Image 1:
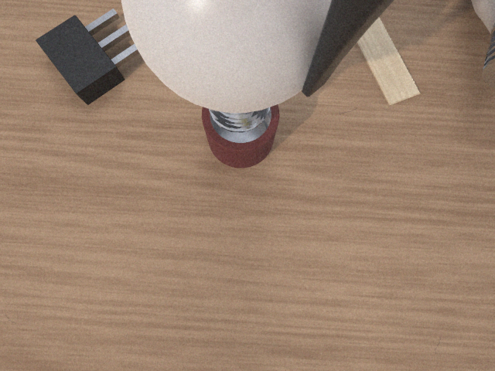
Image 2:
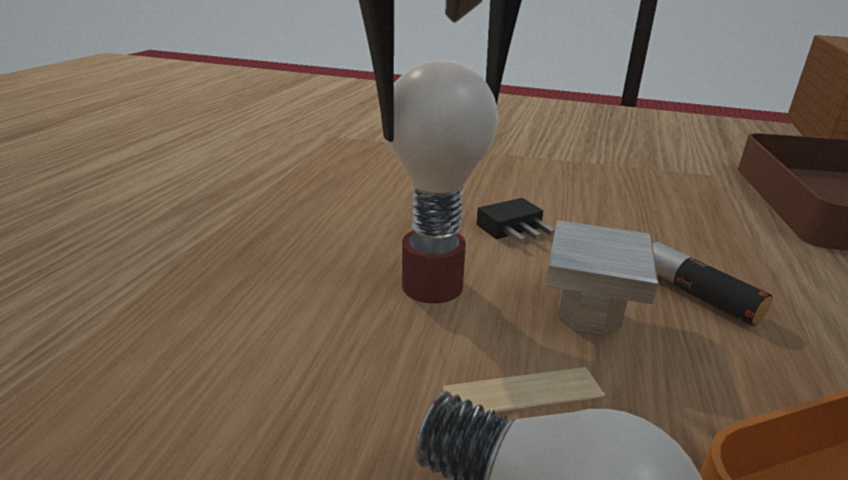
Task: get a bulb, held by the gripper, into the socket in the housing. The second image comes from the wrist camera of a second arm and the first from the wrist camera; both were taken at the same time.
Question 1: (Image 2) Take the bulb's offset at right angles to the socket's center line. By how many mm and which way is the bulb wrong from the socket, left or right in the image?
1 mm right
